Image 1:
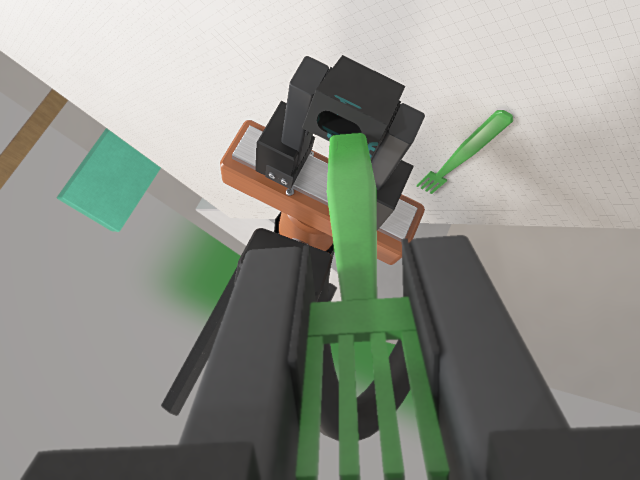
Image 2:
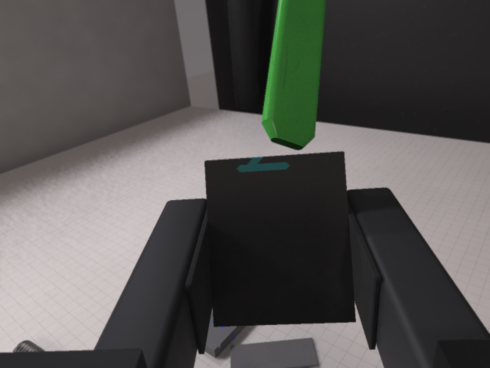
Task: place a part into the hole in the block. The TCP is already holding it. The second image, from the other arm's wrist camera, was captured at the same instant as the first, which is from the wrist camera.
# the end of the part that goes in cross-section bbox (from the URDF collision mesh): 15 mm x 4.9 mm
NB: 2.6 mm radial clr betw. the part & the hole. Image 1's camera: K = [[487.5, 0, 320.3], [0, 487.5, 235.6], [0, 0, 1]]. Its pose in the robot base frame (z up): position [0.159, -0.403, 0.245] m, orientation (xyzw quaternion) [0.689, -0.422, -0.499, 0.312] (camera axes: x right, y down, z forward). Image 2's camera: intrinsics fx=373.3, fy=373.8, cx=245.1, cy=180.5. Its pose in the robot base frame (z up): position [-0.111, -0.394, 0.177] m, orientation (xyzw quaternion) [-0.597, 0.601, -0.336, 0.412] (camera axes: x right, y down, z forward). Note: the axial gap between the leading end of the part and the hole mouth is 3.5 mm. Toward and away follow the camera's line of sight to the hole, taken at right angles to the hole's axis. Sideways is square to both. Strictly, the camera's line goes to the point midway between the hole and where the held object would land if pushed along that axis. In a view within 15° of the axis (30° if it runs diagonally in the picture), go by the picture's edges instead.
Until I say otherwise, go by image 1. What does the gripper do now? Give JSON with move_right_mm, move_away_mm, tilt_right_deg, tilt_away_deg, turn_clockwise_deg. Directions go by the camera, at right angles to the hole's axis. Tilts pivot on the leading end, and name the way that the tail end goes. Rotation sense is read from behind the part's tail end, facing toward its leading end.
{"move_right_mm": -5.3, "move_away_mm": 0.1, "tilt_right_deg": -8, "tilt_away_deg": 21, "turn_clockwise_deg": 27}
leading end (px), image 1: (347, 137)
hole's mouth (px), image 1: (338, 127)
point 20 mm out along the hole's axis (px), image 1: (324, 151)
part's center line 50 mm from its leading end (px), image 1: (350, 177)
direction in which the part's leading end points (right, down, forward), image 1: [0.03, -0.44, 0.90]
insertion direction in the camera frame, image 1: [0.31, -0.63, 0.71]
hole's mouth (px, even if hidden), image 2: (267, 159)
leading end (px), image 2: (287, 144)
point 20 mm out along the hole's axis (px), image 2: (262, 82)
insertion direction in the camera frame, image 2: [0.06, 1.00, -0.03]
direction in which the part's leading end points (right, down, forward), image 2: [-0.14, 0.93, -0.35]
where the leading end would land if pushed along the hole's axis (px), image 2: (287, 157)
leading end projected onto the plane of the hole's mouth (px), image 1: (349, 133)
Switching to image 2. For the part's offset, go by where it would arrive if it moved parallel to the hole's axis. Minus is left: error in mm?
5.3 mm
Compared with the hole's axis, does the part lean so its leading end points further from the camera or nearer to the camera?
nearer
